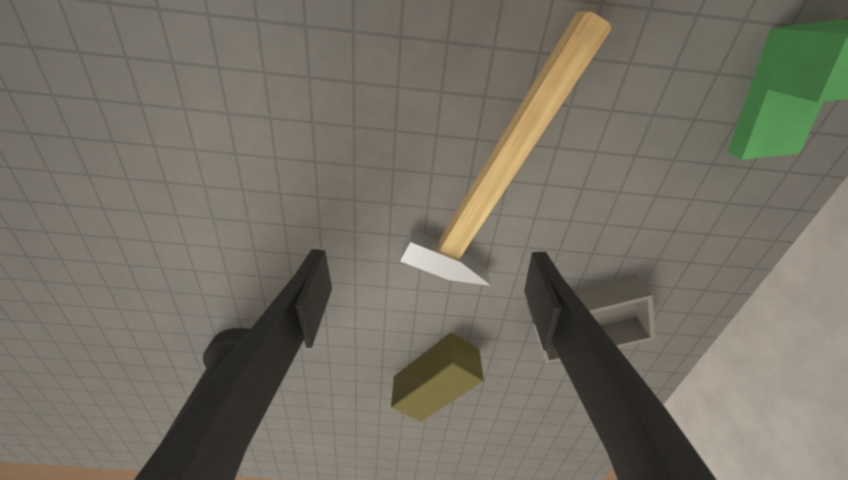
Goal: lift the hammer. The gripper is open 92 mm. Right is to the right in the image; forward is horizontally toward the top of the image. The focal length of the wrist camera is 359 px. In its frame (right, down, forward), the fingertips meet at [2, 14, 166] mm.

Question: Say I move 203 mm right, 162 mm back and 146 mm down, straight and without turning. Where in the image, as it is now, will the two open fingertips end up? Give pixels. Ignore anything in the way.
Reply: [577, 307] and [666, 308]

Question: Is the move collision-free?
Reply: No

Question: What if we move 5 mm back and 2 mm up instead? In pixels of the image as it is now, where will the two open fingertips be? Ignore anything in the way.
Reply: [329, 280] and [526, 282]

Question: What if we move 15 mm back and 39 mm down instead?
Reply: [348, 248] and [507, 249]

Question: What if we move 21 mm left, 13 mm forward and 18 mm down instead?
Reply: [291, 224] and [480, 226]

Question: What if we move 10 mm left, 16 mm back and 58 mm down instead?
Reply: [338, 232] and [485, 234]

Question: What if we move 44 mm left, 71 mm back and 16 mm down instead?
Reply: [280, 344] and [431, 345]

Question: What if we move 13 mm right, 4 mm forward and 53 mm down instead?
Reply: [371, 208] and [530, 210]

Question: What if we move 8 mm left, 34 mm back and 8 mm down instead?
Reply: [327, 310] and [499, 312]

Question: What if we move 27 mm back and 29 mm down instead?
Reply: [347, 275] and [508, 277]
